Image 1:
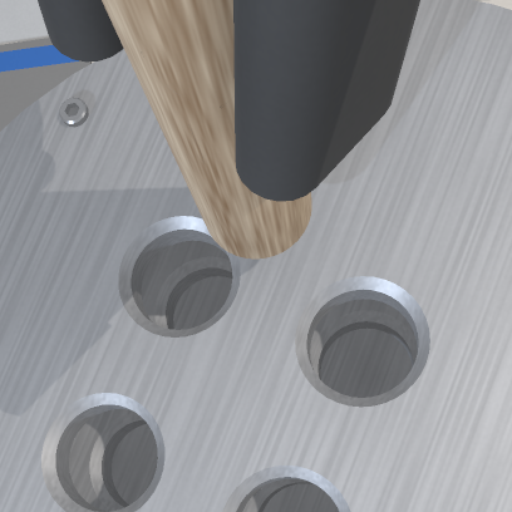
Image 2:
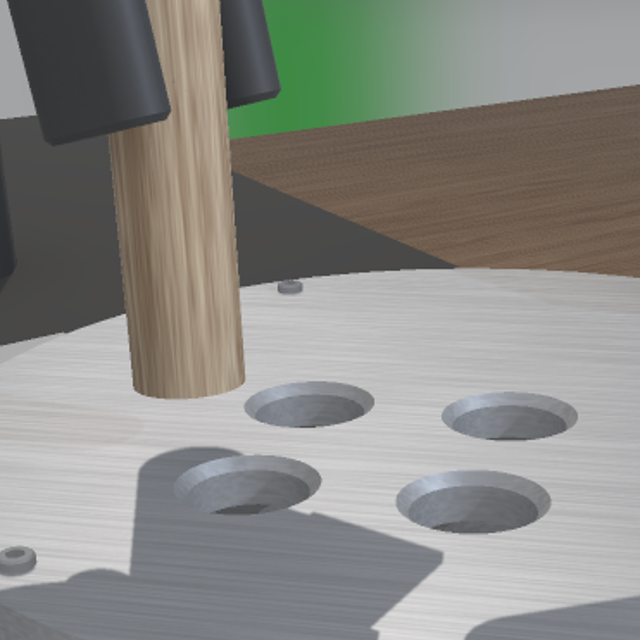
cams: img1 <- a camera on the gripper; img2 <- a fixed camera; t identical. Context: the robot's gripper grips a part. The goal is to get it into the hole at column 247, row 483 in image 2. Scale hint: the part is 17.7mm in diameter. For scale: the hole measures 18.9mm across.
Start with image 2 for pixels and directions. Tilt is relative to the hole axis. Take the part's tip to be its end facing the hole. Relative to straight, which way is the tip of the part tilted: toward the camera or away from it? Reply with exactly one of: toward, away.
toward
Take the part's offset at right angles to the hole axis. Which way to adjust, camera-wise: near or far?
Near.
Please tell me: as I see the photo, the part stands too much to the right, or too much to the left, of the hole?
Too much to the left
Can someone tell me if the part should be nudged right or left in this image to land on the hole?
It should be nudged right.
